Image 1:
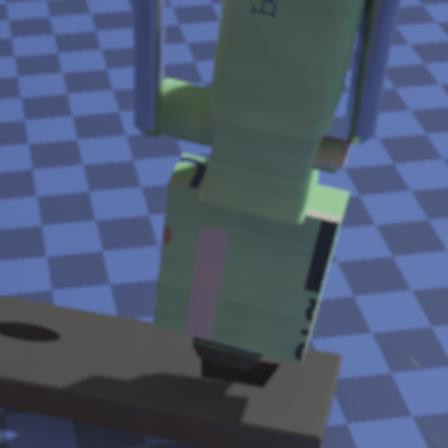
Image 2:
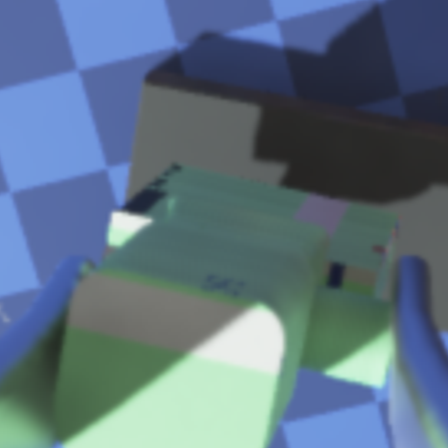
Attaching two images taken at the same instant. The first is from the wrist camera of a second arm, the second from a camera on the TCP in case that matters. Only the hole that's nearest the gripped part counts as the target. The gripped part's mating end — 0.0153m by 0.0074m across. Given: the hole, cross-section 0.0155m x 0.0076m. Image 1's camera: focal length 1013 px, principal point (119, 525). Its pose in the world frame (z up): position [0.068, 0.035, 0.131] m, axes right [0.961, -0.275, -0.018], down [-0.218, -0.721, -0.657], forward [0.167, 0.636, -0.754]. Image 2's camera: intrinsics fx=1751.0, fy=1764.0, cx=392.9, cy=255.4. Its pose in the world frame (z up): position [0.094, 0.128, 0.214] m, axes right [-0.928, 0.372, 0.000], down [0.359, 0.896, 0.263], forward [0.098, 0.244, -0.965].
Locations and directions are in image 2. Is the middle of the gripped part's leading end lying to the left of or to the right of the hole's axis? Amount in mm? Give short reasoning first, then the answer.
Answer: Tip at (286, 214), hole at (273, 221)
Gap along the axis ≈ 5.4 mm
Pushed straight in, it lands at (289, 203)
Its miss has a component of 15.9 px right
Scale that way ≈ 8.23 px/mm
Offset = 15.9 / 8.23 = 1.9 mm
So: Right, 1.9 mm
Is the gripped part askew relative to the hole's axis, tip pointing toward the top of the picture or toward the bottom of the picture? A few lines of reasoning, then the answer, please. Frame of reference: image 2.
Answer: Tip at (286, 214)
50 mm back along its center line: (208, 323)
If it were straight, that would be at (254, 347)
The difference has a component of 23.8 px toward the top of the picture
At about 10.58 px/mm, that's 23.8 / 10.58 = 2.2 mm
Its tail end leans asin(2.2 / 50) = 3° that way, so its tip points toward the bottom of the picture
So: Down
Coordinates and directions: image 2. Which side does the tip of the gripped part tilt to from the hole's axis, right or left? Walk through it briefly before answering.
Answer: Tip at (286, 214)
50 mm back along its center line: (208, 323)
If it were straight, that would be at (254, 347)
The difference has a component of 45.8 px left
At about 11.02 px/mm, that's 45.8 / 11.02 = 4.2 mm
Its tail end leans asin(4.2 / 50) = 5° that way, so its tip points right
So: Right
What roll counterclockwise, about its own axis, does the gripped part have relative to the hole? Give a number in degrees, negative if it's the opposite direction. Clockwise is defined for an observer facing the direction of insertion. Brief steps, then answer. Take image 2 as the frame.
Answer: Across its tip, its midline runs from (239, 203) to (334, 225)
Matched to the hole, that would run from (238, 204) to (334, 224)
So it's rolled about 1° clockwise
So: -1
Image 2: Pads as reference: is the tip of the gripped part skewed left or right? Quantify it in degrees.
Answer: Right, 5 degrees
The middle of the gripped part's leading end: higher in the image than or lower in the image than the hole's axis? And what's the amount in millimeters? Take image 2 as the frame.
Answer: Higher, 2.2 mm
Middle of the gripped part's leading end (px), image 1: (227, 354)
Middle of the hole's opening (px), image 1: (236, 369)
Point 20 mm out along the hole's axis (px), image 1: (244, 279)
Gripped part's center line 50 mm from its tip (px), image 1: (277, 91)
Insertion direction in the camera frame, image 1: [0.02, 0.66, 0.75]
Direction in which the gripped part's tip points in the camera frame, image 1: [-0.06, 0.61, 0.79]
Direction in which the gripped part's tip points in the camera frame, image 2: [0.08, -0.22, 0.97]
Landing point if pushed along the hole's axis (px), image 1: (225, 376)
